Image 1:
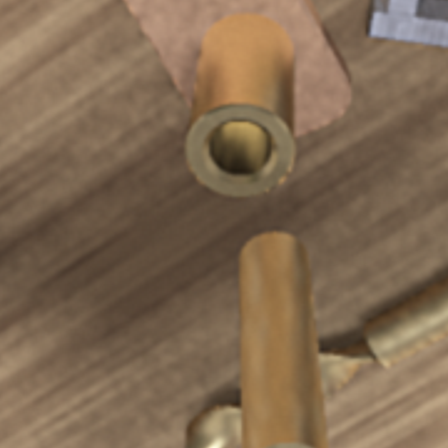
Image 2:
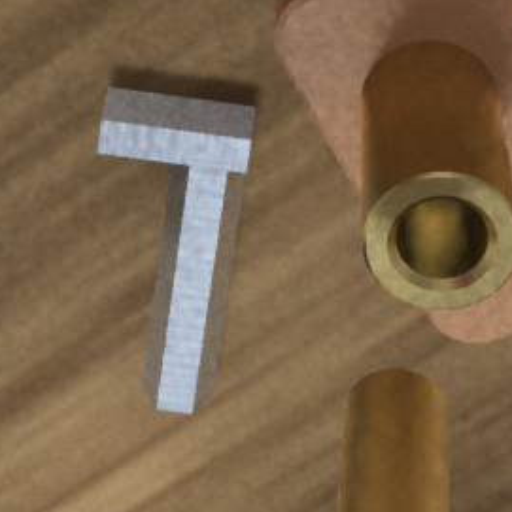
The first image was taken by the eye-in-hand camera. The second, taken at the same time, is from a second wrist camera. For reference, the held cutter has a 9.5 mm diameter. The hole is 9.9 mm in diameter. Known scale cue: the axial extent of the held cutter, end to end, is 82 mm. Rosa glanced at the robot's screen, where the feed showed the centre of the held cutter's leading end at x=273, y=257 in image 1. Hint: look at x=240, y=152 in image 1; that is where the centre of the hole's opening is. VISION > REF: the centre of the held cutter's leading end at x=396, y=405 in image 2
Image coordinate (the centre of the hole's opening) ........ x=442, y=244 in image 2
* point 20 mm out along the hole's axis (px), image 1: x=234, y=233
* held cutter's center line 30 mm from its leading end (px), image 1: x=284, y=433
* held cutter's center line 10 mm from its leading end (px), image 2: x=394, y=480
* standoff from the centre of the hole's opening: 26 mm
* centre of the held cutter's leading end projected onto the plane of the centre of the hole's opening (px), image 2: x=389, y=247
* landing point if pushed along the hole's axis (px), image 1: x=275, y=149

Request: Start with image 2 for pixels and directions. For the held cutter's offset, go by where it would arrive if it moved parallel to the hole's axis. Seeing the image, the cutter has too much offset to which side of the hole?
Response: The left

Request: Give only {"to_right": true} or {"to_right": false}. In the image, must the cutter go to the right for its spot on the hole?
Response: {"to_right": true}

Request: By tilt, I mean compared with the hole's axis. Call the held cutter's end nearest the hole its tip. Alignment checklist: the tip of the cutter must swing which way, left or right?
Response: left

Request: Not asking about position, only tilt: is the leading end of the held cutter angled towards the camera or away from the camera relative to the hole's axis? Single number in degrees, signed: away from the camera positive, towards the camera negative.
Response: 0

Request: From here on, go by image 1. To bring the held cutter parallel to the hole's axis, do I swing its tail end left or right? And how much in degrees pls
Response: left, 3°

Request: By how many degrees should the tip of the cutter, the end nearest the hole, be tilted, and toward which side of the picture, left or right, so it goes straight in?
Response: 3° to the right

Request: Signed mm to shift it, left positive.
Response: 6 mm
